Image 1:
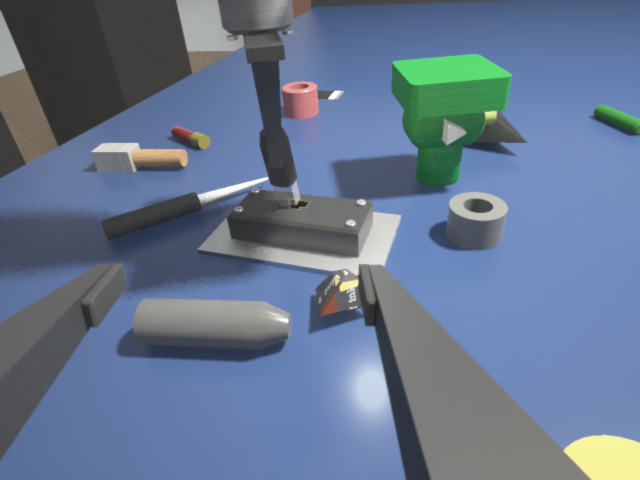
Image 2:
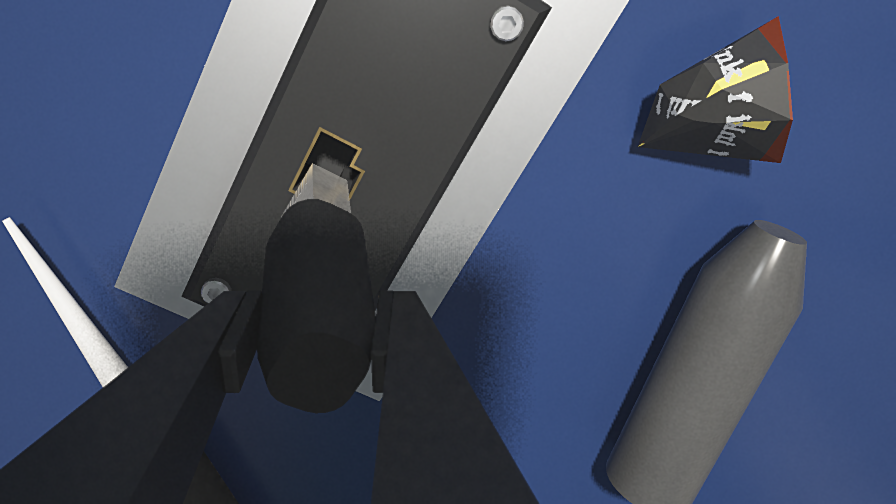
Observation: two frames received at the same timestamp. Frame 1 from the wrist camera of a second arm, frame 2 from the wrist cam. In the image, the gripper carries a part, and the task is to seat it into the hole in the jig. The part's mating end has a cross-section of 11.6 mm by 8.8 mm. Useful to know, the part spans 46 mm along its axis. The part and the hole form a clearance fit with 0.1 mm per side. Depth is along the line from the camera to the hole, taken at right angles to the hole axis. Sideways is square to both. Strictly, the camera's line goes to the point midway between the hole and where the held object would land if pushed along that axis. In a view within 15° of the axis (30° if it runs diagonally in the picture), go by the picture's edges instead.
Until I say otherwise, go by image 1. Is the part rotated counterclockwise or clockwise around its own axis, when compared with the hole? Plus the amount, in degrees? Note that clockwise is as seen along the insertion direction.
clockwise, 3 deg
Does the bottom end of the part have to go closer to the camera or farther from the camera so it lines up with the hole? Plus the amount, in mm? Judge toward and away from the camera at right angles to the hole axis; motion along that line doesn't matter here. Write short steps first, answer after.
Image 1: tip at (289, 201), hole at (297, 203)
Image 2: tip at (313, 198), hole at (324, 169)
Let g be the gap along the axis, d the offset away from image 1's camera, and s the offset to the right in image 1
s ≈ -4.7 mm
In image 1 it looks 2.1 mm out along the axis: 0.87 g + 0.5 d + 0.01 s = 2.1
In image 2 it looks 0.1 mm across the axis (right is positive): -0.93 d - 0.36 s = 0.1
Solving: g = 1.5 mm, d = 1.7 mm
Answer: closer, 1.7 mm
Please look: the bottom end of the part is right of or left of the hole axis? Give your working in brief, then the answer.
Tip at (289, 201), hole at (297, 203)
Gap along the axis ≈ 1.5 mm
Pushed straight in, it lands at (289, 203)
Its miss has a component of 8.1 px left
Scale that way ≈ 1.72 px/mm
Offset = 8.1 / 1.72 = 4.7 mm
Answer: left
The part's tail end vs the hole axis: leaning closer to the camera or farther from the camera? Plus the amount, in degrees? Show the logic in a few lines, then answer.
If it were straight, the part would be seen about 61° from end-on
It's seen about 52° from end-on
Its tail end leans 61 - 52 = 9° closer to the camera, so its tip points farther from the camera
Answer: closer, 9 deg
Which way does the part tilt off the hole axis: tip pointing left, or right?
right
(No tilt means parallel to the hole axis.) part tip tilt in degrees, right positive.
6
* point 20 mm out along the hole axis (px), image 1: (294, 172)
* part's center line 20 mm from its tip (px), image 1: (282, 173)
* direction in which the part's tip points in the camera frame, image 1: [0.15, 0.71, 0.69]
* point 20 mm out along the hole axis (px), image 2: (306, 213)
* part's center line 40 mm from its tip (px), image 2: (317, 341)
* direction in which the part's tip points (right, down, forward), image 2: [-0.17, -0.52, 0.84]
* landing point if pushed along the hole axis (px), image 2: (315, 195)
